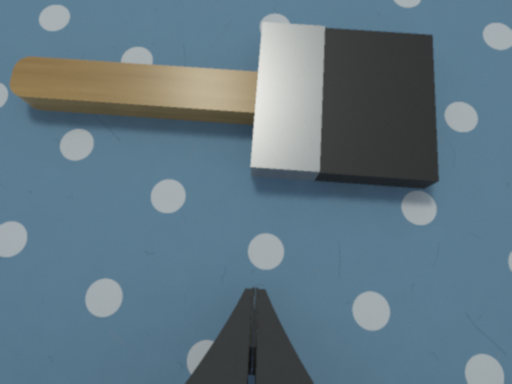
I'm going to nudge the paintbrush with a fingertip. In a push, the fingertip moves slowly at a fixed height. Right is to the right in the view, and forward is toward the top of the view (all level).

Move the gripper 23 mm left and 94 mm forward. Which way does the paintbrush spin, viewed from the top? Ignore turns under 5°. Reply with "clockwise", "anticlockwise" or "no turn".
clockwise
